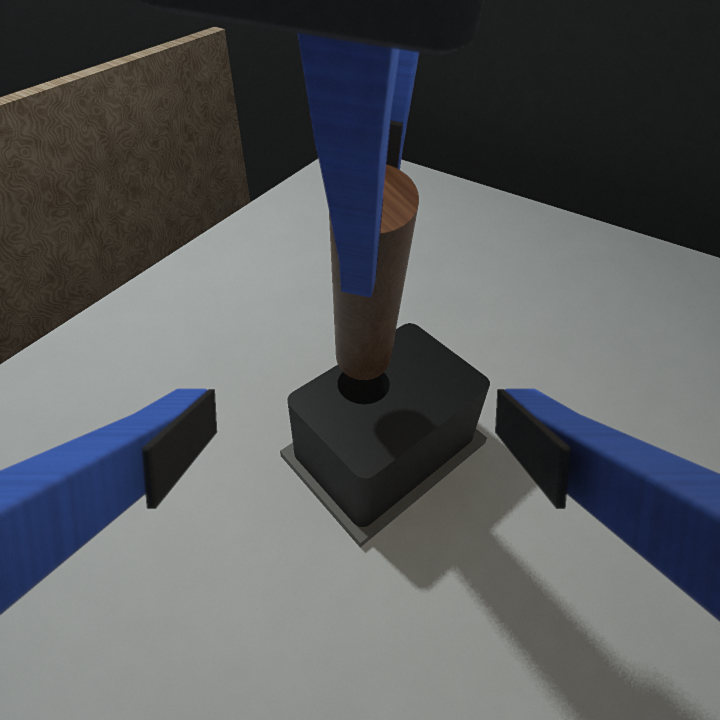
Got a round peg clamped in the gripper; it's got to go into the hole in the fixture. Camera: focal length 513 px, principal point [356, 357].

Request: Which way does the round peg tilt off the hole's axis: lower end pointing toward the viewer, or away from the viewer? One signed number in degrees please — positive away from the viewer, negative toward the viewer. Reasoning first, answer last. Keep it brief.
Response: Lower end at [363, 354]
50 mm back along its center line: [366, 310]
If it were straight, that would be at [366, 285]
The difference has a component of 20.4 px toward the viewer
At about 1.32 px/mm, that's 20.4 / 1.32 = 15.5 mm
Its top leans asin(15.5 / 50) = 18° that way, so its lower end points away from the viewer
Final answer: 18
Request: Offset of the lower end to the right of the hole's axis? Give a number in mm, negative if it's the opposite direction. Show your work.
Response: Lower end at [363, 354], hole at [363, 383]
Gap along the axis ≈ 42.2 mm
Pushed straight in, it lands at [361, 400]
Its miss has a component of 1.4 px to the left
Scale that way ≈ 1.56 px/mm
Offset = 1.4 / 1.56 = 0.9 mm
Final answer: -0.9
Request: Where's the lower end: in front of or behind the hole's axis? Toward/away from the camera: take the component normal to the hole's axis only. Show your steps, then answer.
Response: Lower end at [363, 354], hole at [363, 383]
Gap along the axis ≈ 42.2 mm
Pushed straight in, it lands at [361, 400]
Its miss has a component of 17.0 px toward the viewer
Scale that way ≈ 1.21 px/mm
Offset = 17.0 / 1.21 = 14.0 mm
Final answer: In front
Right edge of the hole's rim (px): [389, 384]
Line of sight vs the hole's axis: 40 deg
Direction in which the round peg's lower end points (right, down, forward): [-0.02, 0.42, 0.91]
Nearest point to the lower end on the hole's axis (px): [365, 337]
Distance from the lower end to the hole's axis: 14.1 mm
